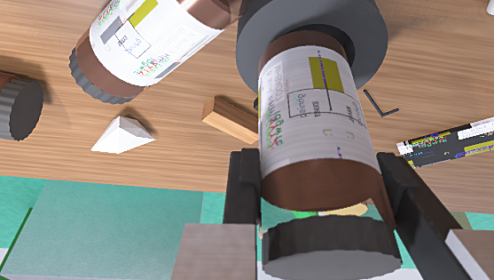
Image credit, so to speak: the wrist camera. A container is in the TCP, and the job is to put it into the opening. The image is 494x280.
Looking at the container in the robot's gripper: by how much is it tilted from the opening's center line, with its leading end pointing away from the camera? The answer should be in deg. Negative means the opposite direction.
0

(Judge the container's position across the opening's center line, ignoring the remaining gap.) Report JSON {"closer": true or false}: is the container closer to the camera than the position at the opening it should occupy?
{"closer": true}

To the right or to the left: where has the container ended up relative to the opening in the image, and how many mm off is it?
To the left, 6.6 mm
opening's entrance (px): (310, 60)
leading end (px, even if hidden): (301, 65)
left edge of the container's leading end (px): (262, 72)
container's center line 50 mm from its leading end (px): (309, 124)
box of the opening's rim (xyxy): [268, 23, 355, 90]
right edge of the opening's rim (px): (355, 52)
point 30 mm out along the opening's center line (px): (316, 92)
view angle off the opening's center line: 42 degrees
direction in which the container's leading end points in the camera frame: [0.01, -0.76, 0.65]
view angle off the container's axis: 42 degrees
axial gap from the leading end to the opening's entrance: 5.7 mm
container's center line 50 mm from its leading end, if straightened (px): (309, 124)
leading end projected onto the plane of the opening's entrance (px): (300, 59)
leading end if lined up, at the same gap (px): (311, 66)
